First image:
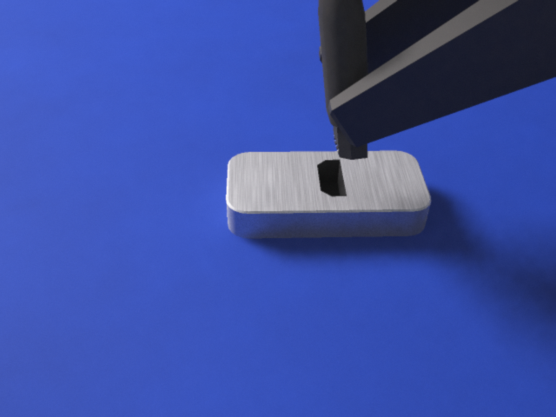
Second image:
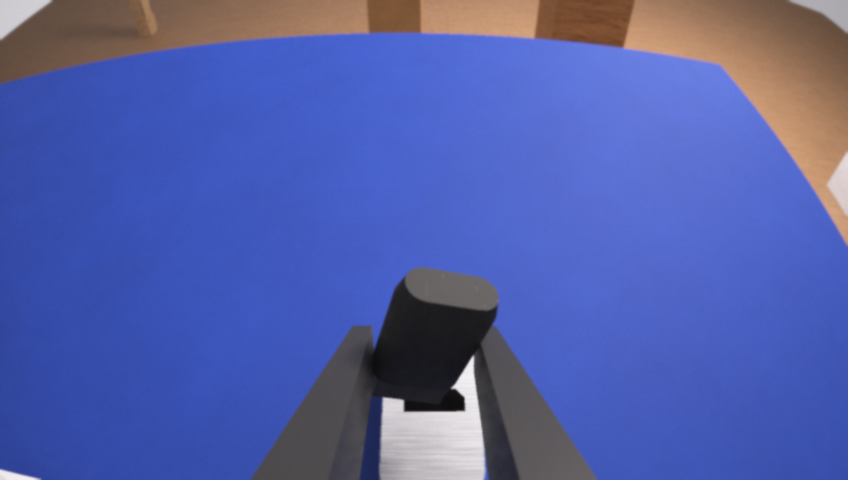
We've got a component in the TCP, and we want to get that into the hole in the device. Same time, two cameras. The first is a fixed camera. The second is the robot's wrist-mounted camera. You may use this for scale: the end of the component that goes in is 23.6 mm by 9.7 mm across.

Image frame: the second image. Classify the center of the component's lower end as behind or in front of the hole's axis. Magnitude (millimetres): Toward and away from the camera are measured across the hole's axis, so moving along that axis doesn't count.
in front, 4.1 mm
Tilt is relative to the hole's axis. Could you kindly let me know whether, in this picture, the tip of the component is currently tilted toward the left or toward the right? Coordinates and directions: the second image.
The tip is tilted toward the left.
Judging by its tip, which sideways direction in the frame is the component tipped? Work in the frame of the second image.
Left
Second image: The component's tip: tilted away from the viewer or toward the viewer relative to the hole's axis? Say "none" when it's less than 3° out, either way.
toward
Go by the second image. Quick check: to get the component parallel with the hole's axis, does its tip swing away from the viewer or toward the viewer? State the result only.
away
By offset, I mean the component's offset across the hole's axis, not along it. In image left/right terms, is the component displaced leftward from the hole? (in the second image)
Yes
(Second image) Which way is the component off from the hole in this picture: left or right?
left
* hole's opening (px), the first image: (331, 177)
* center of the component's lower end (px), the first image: (349, 148)
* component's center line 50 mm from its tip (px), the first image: (340, 5)
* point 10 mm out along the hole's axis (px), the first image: (332, 157)
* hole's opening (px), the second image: (434, 400)
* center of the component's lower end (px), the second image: (405, 388)
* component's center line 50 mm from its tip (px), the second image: (449, 297)
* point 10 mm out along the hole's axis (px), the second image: (434, 390)
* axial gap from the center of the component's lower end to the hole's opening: 21.8 mm
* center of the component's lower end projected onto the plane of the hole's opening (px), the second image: (407, 410)
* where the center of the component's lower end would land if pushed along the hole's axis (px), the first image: (344, 193)
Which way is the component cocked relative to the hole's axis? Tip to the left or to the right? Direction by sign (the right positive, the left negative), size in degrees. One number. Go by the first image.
9.5
